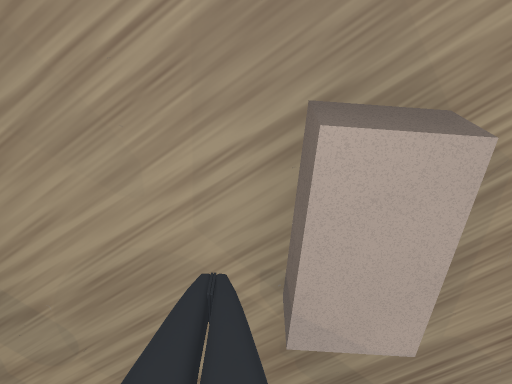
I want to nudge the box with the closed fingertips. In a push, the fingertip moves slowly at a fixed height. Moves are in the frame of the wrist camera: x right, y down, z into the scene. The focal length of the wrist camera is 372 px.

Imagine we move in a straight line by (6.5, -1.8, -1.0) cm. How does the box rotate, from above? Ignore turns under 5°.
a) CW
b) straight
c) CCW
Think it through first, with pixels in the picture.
The push goes from (214, 287) to (362, 252).
In the picture, it goes mostly right.
The center of mass is at (364, 235). Projected to the push's height, it's at (371, 250).
The push's line passes through the center of mass.
Pushing right, through the center of mass, slides it with almost no turn.
Answer: b

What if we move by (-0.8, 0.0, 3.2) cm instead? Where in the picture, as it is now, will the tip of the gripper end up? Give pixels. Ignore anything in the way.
(205, 272)

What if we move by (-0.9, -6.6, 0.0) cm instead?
(194, 145)

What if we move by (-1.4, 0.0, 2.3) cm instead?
(193, 275)

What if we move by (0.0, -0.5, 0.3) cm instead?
(215, 275)
